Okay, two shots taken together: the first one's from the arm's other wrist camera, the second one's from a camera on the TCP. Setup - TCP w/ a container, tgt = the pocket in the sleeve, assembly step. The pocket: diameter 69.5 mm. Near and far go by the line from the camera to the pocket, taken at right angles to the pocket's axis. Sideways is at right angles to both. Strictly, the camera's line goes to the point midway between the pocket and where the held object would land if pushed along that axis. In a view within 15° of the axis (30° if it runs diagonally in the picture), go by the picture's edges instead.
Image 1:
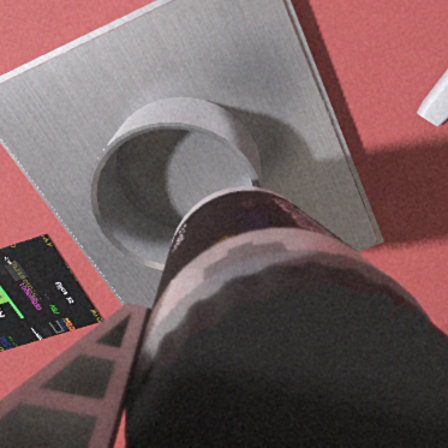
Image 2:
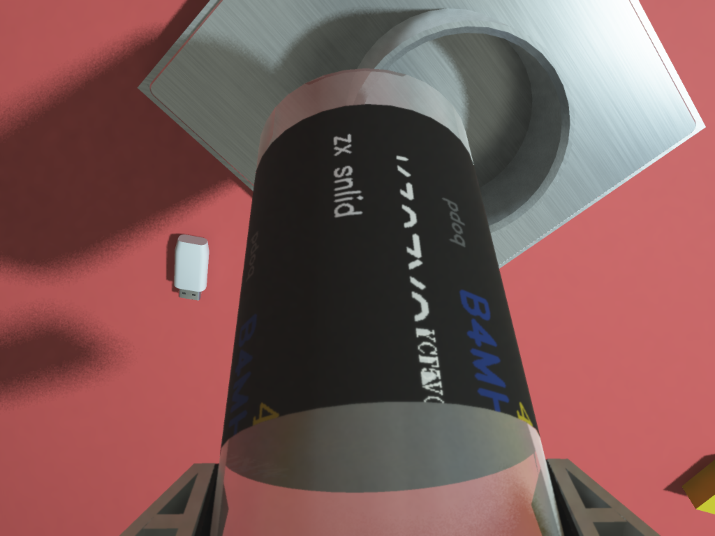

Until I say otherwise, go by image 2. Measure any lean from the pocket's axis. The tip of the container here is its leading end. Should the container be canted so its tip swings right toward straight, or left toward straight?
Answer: Left

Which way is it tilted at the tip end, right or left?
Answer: right

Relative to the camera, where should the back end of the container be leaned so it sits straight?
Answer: Toward the camera

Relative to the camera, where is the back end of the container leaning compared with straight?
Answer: Away from the camera

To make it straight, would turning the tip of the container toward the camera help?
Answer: No

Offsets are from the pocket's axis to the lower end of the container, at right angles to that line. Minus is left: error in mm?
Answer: -29.3 mm

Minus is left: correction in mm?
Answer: 29.3 mm

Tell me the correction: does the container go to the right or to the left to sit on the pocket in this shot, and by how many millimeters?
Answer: To the right, 29.3 millimeters

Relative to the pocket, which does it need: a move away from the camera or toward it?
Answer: away

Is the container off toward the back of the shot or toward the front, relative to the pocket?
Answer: Toward the front

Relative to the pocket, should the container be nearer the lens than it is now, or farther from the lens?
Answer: Farther
